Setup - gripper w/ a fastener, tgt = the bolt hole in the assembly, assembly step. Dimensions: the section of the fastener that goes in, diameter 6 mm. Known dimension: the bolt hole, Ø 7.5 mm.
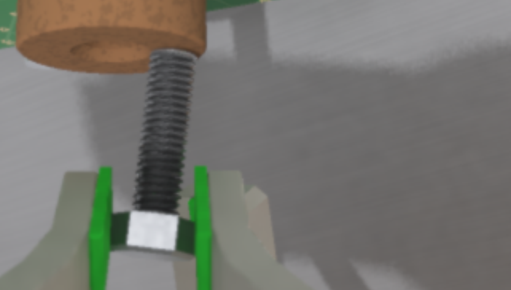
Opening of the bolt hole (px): (111,51)
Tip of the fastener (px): (173,54)
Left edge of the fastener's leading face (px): (150,51)
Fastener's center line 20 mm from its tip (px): (154,216)
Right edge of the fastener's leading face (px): (196,57)
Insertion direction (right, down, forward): [0.01, -0.96, 0.29]
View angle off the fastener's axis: 76 degrees
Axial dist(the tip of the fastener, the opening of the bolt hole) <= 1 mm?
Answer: Yes
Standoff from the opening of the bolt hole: 0.5 mm
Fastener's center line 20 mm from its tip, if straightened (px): (173,217)
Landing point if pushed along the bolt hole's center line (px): (173,50)
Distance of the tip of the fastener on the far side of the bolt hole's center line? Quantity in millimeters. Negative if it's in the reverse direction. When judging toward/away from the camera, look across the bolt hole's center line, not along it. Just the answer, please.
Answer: -0.6
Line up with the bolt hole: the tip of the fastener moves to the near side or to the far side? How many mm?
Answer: Far side, 0.6 mm
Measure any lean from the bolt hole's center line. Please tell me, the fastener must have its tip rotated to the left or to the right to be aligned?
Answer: To the left.
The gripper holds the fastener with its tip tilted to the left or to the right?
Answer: The tip is tilted to the right.
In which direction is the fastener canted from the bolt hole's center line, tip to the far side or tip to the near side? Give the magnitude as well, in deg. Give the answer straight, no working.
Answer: Near side, 1 degree
